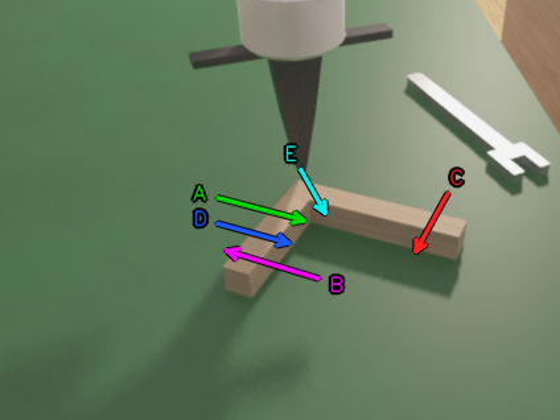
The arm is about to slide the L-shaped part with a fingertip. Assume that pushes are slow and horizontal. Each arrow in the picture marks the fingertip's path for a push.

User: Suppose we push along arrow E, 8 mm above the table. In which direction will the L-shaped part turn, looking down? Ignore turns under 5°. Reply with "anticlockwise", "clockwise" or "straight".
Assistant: anticlockwise
